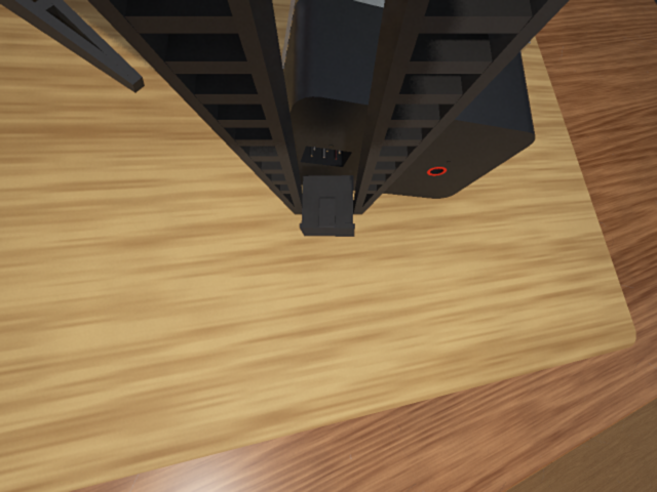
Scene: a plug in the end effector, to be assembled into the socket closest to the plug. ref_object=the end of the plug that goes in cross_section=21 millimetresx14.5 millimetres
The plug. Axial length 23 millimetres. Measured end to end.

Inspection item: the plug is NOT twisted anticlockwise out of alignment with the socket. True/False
False
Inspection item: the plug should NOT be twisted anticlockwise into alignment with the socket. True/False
True
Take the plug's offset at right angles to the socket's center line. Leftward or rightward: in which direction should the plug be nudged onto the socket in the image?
Leftward
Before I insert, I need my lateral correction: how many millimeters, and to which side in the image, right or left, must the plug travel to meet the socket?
2 mm, left
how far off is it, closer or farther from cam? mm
closer, 8 mm
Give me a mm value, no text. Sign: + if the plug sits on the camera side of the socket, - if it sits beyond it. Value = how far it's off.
8
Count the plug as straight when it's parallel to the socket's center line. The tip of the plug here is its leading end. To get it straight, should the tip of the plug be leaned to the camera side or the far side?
Lean it 3° to the far side.
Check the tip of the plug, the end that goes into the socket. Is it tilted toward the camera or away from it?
Toward the camera
